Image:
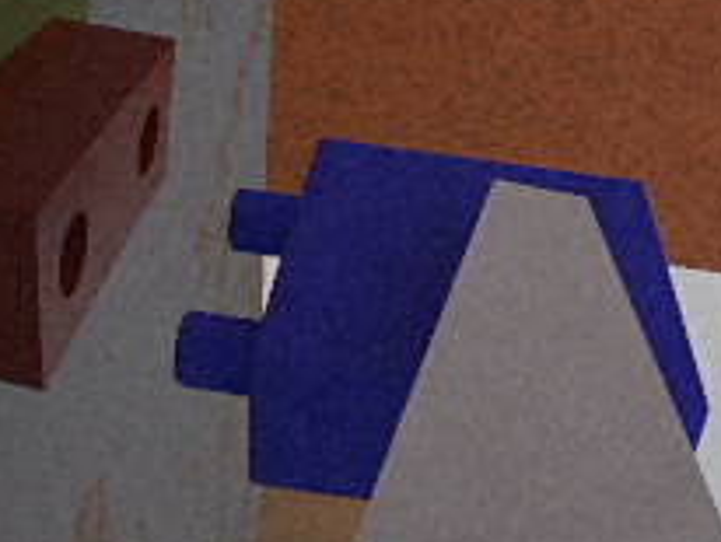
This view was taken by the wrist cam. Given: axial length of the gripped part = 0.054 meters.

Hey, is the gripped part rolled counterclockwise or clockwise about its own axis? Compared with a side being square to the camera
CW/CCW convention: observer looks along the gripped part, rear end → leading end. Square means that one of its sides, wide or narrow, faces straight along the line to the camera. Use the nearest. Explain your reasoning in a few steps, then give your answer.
Across its leading end, its midline runs from (208, 304) to (209, 248)
Square to the camera, that would run from (204, 310) to (213, 243)
So it's rolled about 34° counterclockwise
So: Counterclockwise
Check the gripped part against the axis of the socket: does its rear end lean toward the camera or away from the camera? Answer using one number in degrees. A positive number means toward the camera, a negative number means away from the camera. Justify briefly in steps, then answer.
Leading end at (209, 276)
50 mm back along its center line: (623, 330)
If it were straight, that would be at (619, 343)
The difference has a component of 1.9 px toward the camera
At about 1.96 px/mm, that's 1.9 / 1.96 = 1.0 mm
Its rear end leans asin(1.0 / 50) = 1° that way, so its leading end points away from the camera
So: 1
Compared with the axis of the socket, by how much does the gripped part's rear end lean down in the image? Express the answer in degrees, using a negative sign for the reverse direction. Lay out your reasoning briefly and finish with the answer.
Leading end at (209, 276)
50 mm back along its center line: (623, 330)
If it were straight, that would be at (619, 343)
The difference has a component of 14.1 px up in the image
At about 8.17 px/mm, that's 14.1 / 8.17 = 1.7 mm
Its rear end leans asin(1.7 / 50) = 2° that way, so its leading end points down in the image
So: -2
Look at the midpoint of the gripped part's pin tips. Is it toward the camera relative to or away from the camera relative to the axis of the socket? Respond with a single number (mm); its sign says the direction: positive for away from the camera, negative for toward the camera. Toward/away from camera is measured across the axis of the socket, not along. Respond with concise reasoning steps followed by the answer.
Leading end at (209, 276), socket at (114, 191)
Gap along the axis ≈ 11.8 mm
Pushed straight in, it lands at (115, 258)
Its miss has a component of 12.4 px away from the camera
Scale that way ≈ 2.1 px/mm
Offset = 12.4 / 2.1 = 5.9 mm
So: 5.9
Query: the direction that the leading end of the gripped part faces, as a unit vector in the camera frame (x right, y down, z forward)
[-0.98, -0.14, -0.15]
